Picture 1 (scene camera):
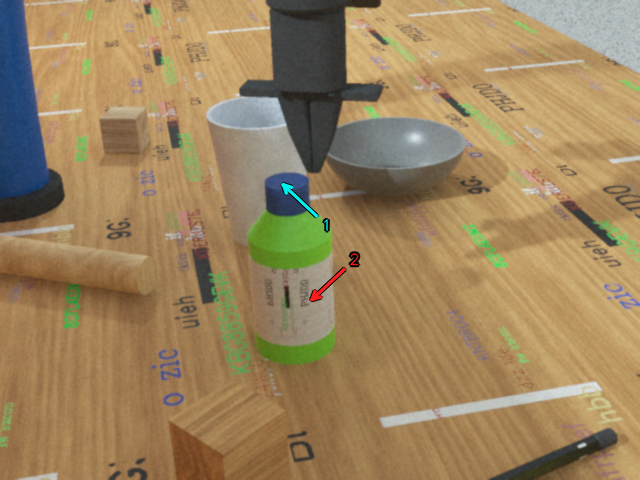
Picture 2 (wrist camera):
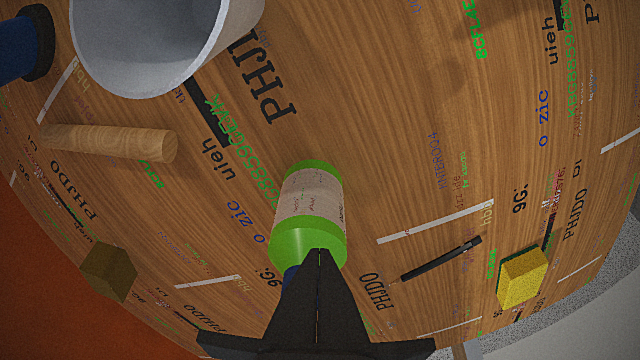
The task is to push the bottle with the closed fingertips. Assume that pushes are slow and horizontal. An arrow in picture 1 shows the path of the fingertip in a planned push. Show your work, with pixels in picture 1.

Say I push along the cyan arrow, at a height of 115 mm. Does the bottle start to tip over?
Center of mass: (291, 277)
Path: (316, 215) to (283, 184)
The push is 115 mm up, and the edge of the base is 27 mm past the center of mass.
Tipping takes table friction over about 0.2, and most tables have more.
Answer: Yes
